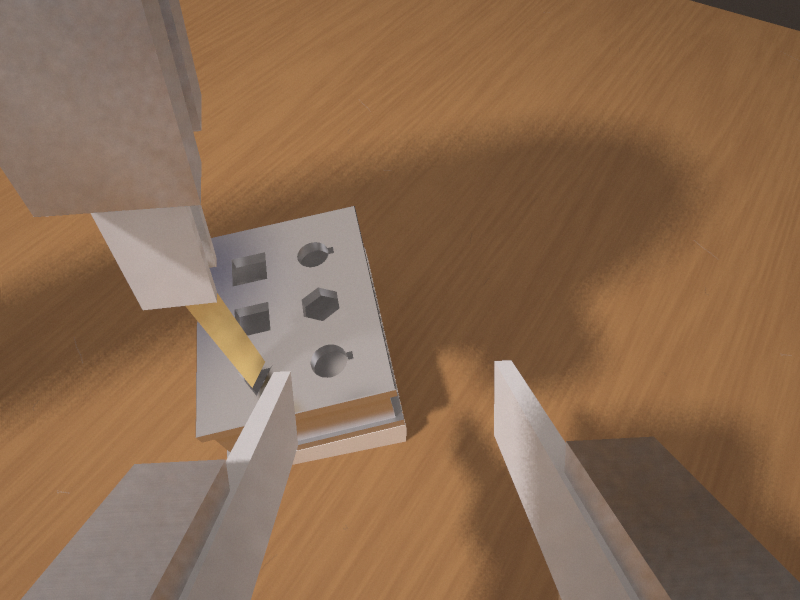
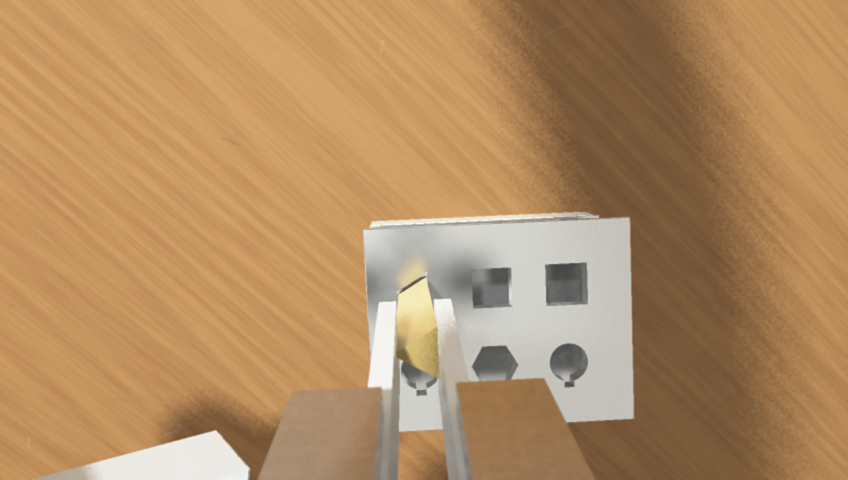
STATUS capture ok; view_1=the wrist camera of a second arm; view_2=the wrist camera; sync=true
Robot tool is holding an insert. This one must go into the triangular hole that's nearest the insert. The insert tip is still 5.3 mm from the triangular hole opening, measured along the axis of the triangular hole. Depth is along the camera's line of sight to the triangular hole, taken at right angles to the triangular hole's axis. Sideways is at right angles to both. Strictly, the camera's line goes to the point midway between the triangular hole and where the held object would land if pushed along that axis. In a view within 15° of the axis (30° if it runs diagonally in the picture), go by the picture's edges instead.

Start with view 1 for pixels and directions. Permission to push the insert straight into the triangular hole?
Yes. It's lined up and straight, so push it straight in.
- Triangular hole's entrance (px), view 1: x=255, y=378
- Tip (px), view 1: x=251, y=372
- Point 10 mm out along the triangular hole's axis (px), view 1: x=247, y=367
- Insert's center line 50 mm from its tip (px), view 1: x=202, y=308
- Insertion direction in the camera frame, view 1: [0.10, 0.54, 0.84]
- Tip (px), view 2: x=417, y=293
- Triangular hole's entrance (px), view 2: x=416, y=291
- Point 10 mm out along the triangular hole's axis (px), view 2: x=417, y=295
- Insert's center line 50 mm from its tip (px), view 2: x=419, y=321
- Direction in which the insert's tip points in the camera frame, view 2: [-0.03, -0.06, 1.00]
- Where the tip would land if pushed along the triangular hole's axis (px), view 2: x=417, y=291
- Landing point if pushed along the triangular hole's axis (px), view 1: x=255, y=377
